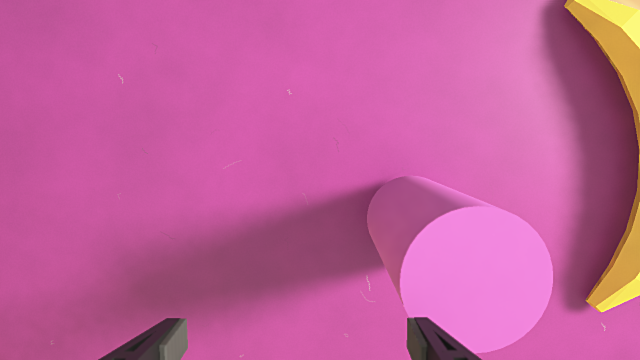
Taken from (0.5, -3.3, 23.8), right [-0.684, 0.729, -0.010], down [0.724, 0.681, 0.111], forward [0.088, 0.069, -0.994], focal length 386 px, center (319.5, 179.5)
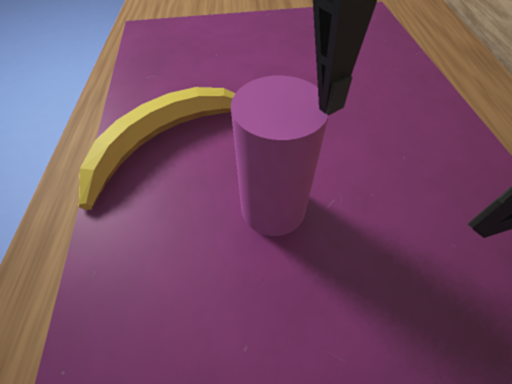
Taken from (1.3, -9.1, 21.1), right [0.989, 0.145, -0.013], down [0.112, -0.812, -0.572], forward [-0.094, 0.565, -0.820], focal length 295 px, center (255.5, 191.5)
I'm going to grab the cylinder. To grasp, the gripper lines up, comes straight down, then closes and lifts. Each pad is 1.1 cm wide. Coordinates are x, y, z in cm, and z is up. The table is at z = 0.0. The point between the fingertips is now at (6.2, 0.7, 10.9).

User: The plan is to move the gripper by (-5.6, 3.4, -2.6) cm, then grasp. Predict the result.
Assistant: It's held firmly, and lifts cleanly.
